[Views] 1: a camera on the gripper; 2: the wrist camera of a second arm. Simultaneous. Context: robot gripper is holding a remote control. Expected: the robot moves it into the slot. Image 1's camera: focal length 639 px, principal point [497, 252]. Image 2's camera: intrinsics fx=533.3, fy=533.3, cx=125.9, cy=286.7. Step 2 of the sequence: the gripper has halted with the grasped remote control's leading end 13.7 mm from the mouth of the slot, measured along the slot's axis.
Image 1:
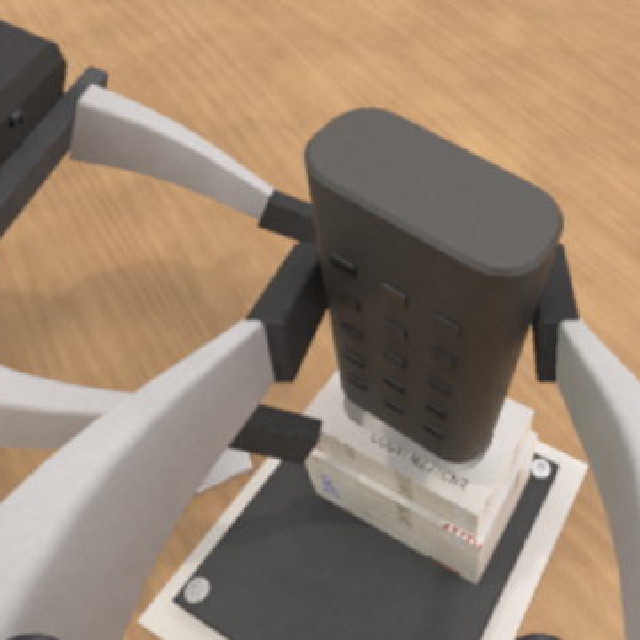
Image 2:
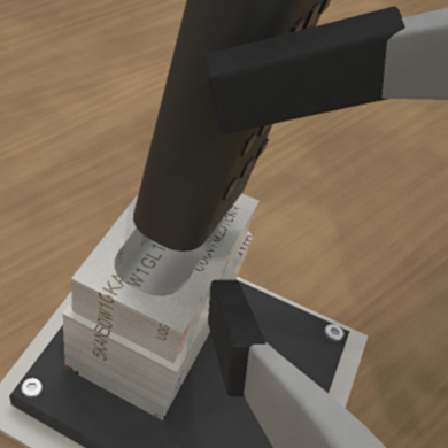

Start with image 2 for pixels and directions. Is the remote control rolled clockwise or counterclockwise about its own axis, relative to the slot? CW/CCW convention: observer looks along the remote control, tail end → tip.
clockwise

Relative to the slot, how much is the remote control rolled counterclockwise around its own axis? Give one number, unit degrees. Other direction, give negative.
-3

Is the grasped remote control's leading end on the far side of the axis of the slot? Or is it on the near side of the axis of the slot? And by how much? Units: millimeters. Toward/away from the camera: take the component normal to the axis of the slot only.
far side, 1 mm

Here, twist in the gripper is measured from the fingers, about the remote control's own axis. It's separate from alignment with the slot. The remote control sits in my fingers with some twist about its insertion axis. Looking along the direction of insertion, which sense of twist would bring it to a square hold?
Counterclockwise

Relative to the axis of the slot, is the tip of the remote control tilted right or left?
left

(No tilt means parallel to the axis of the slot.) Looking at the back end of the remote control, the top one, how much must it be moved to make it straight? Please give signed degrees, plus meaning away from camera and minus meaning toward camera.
-5°

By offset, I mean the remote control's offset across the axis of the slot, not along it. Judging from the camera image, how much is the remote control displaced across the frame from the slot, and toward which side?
3 mm toward the right

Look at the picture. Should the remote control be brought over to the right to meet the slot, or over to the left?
left
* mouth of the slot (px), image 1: [418, 414]
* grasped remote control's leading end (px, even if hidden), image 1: [417, 400]
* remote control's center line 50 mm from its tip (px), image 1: [424, 299]
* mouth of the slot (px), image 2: [172, 236]
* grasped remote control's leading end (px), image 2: [191, 201]
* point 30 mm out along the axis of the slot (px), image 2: [189, 155]
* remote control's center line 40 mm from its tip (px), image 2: [241, 60]
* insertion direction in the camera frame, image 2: [-0.07, 0.59, 0.80]
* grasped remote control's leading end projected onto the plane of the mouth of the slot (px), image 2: [183, 235]
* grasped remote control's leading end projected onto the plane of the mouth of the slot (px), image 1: [419, 425]

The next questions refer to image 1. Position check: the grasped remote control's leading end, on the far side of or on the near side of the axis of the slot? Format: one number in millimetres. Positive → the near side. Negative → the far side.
3

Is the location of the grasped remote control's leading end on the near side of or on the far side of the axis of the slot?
near side
